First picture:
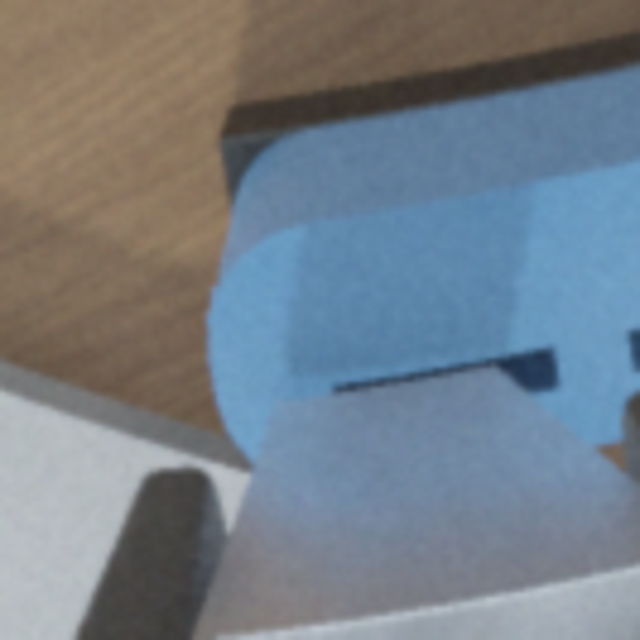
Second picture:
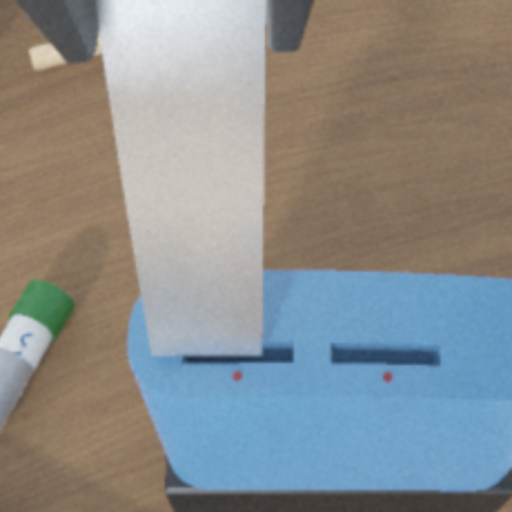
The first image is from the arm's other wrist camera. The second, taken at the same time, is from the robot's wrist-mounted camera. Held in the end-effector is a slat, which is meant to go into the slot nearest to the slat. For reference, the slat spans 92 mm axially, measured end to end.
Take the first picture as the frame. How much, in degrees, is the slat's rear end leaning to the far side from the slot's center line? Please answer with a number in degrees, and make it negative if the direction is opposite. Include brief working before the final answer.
If it were straight, the slat would be seen about 19° from end-on
It's seen about 7° from end-on
Its rear end leans 19 - 7 = 12° to the near side, so its leading end points to the far side
Answer: -12
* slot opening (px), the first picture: [447, 388]
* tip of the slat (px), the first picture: [388, 405]
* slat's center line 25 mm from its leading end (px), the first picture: [398, 438]
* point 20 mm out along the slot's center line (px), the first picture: [466, 459]
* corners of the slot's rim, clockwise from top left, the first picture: [331, 385], [554, 345], [561, 388], [339, 428]
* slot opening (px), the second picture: [237, 352]
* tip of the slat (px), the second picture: [207, 348]
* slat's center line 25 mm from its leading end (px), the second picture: [199, 249]
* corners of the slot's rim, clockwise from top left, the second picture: [182, 343], [293, 342], [294, 363], [181, 364]
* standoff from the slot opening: 2.0 mm
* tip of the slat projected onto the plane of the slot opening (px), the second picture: [208, 352]
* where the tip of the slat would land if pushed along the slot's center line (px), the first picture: [387, 398]

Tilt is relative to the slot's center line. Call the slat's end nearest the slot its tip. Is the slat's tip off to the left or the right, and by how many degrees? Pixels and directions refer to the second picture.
The left, 3°
